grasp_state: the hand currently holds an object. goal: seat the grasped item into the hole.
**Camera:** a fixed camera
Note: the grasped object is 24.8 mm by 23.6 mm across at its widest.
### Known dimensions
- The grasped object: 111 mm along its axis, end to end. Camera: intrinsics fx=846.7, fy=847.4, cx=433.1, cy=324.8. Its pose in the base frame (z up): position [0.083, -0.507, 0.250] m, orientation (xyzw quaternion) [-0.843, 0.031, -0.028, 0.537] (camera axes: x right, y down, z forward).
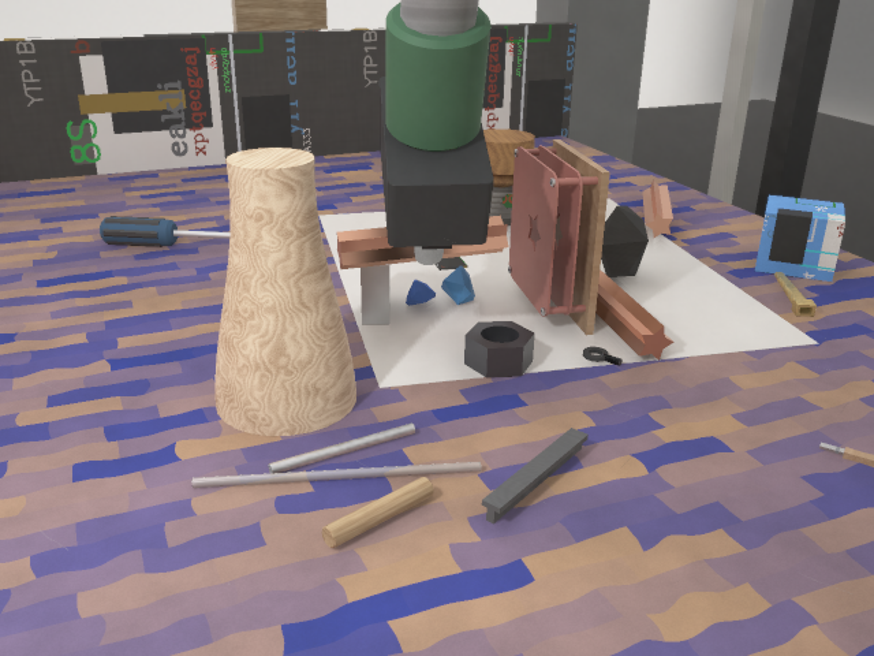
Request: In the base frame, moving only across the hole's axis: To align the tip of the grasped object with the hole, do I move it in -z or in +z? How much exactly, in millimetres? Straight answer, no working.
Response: 1.7 mm -z
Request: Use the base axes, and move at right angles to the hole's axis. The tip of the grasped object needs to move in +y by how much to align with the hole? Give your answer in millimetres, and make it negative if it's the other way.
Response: +6.3
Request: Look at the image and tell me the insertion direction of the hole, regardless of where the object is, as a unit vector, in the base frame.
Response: [0.99, 0.12, 0.00]
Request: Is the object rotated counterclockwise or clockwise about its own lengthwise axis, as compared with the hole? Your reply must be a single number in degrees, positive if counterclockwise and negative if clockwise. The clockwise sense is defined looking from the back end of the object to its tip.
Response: -23.1
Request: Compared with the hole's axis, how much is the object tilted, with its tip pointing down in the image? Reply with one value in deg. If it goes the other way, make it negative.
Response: -2.6
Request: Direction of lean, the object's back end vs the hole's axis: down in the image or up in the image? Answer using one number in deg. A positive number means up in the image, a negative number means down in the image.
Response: -2.6
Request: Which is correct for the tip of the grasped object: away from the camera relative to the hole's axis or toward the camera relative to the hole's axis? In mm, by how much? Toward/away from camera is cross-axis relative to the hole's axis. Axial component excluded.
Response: Unclear from this view: somewhere between 16.0 mm toward and 3.0 mm toward. A closer look or another angle would help.
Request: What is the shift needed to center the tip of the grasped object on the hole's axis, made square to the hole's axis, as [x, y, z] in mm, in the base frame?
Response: [-0.8, 6.3, -1.7]
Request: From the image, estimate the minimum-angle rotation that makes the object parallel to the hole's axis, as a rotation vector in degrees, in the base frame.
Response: [0, 2, -2]
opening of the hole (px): [533, 231]
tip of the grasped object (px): [503, 234]
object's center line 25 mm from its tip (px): [467, 238]
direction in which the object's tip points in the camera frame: [0.97, -0.12, 0.21]
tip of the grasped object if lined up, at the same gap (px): [500, 233]
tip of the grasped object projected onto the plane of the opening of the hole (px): [536, 232]
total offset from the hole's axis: 6.6 mm
